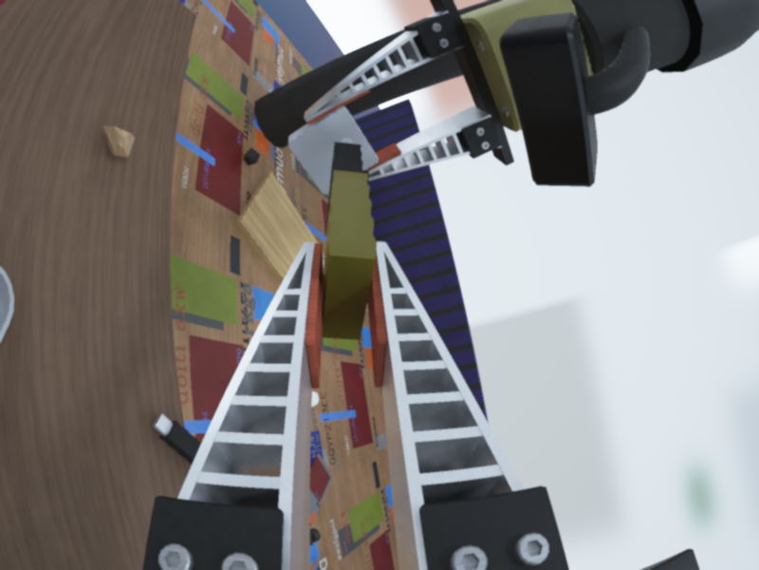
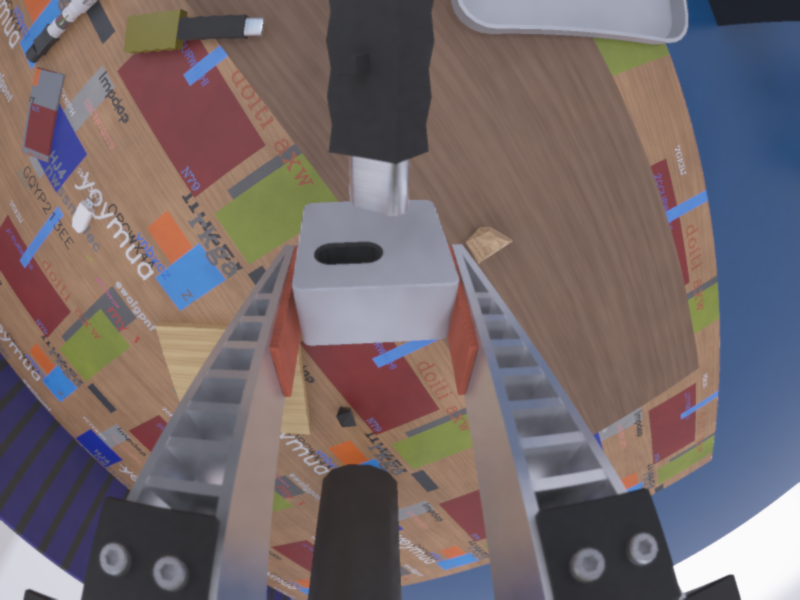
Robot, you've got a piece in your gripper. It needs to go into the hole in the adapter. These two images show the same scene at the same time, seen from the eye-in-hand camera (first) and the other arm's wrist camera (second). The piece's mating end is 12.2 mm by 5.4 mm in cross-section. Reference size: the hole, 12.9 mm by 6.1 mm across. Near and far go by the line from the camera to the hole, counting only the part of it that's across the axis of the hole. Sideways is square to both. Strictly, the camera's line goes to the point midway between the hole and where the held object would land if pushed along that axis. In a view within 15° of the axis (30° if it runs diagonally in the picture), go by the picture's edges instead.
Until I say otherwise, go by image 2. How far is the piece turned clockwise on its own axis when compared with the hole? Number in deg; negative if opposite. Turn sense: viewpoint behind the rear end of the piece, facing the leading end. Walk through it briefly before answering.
Across its leading end, its midline runs from (354, 200) to (404, 213)
Matched to the hole, that would run from (348, 207) to (408, 205)
So it's rolled about 39° clockwise
=> 39

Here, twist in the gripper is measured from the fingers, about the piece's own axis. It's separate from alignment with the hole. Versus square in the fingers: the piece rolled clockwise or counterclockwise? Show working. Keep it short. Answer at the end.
Across its leading end, its midline runs from (354, 200) to (404, 213)
Square in the fingers, that would run from (352, 201) to (406, 212)
So it's rolled about 6° clockwise
=> Clockwise

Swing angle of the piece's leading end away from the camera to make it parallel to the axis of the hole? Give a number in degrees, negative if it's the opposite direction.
9
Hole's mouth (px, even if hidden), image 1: (349, 155)
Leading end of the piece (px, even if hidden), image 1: (345, 150)
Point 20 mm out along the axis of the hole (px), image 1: (355, 167)
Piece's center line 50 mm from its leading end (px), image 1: (345, 202)
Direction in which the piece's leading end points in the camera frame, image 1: [-0.07, -0.64, 0.77]
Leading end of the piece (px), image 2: (378, 206)
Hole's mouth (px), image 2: (348, 252)
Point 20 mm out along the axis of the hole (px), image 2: (345, 163)
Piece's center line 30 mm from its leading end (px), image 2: (380, 43)
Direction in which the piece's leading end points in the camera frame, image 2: [-0.03, 0.81, 0.58]
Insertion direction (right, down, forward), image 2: [-0.05, 0.72, 0.70]
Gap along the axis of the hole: 10.9 mm
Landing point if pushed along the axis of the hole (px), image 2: (377, 252)
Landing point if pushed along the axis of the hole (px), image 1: (343, 144)

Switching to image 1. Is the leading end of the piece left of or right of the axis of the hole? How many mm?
Left, 0.5 mm

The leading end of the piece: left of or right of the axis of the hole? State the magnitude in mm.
Left, 0.5 mm
